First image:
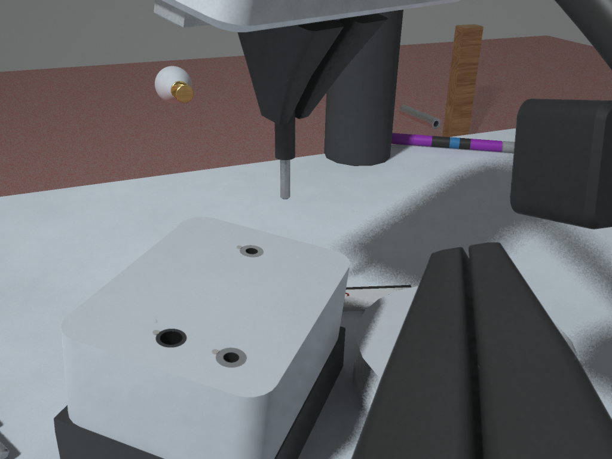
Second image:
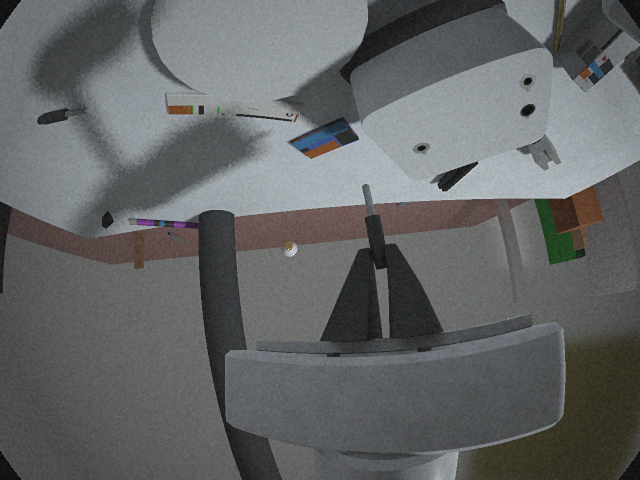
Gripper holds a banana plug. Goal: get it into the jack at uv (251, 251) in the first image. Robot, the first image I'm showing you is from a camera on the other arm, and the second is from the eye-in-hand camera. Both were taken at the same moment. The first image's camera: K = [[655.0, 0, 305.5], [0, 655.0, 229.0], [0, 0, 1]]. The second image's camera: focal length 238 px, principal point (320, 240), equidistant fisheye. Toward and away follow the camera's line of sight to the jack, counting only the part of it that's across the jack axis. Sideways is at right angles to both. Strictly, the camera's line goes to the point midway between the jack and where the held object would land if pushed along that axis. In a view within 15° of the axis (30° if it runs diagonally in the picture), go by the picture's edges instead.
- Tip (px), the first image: (285, 198)
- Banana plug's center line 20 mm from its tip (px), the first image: (285, 152)
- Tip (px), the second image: (365, 185)
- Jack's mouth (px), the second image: (421, 148)
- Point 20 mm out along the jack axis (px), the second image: (432, 183)
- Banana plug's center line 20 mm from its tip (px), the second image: (372, 220)
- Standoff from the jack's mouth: 7 mm
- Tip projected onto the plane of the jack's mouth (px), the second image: (363, 173)
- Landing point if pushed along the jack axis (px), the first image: (283, 214)
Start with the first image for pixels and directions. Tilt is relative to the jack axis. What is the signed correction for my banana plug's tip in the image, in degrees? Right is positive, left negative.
-5.5°
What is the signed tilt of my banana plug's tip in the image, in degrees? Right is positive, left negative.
5.5°
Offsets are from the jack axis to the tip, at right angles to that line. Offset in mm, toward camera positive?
-33 mm
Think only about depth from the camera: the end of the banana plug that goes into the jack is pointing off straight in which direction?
Toward the camera
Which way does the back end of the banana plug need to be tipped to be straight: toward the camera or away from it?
The back end needs to be tipped toward the camera.
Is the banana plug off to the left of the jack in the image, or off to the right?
It's off to the right.
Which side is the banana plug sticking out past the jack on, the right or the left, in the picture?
right
